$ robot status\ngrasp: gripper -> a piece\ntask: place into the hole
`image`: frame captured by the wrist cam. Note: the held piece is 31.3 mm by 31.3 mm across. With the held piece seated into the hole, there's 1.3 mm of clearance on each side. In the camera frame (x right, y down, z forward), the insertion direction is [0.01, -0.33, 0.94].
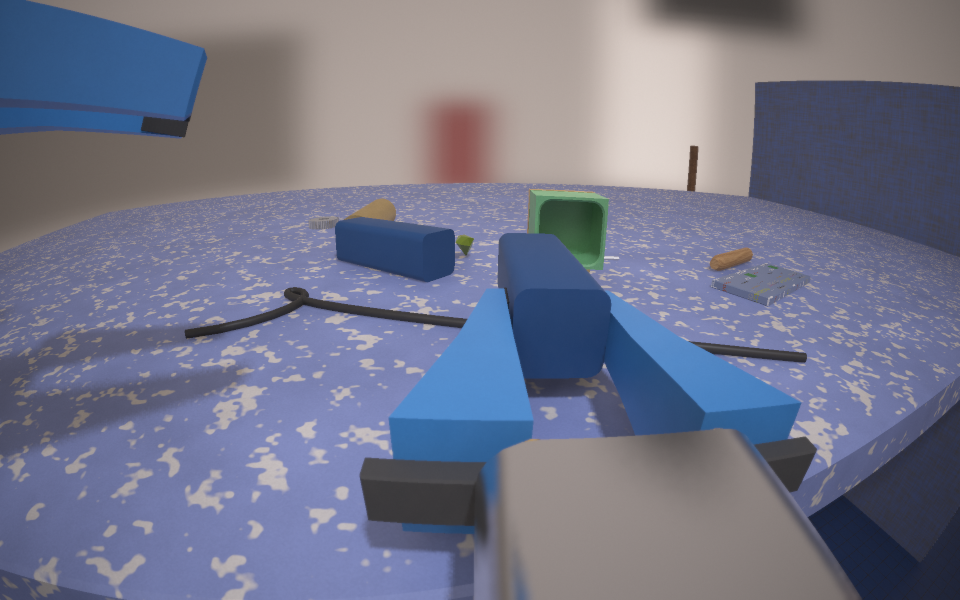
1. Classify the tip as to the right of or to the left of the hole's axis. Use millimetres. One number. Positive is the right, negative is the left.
-22.8
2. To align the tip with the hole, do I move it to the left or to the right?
right
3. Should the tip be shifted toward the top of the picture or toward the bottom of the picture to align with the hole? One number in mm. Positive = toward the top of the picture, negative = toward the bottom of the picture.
14.5
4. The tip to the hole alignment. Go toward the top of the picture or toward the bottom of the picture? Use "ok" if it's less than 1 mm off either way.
up
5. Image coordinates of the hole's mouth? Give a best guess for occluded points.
[570, 233]
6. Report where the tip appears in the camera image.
[528, 263]
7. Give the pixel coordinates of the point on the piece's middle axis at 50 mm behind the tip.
[542, 294]
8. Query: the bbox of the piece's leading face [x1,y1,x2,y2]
[497, 232, 560, 292]
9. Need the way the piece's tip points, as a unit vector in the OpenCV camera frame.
[-0.01, -0.33, 0.94]
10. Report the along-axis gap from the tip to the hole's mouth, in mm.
7.1 mm
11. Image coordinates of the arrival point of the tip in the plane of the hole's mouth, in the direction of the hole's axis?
[527, 259]
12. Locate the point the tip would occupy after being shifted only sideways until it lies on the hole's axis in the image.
[573, 236]
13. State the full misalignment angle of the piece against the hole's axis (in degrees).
1°
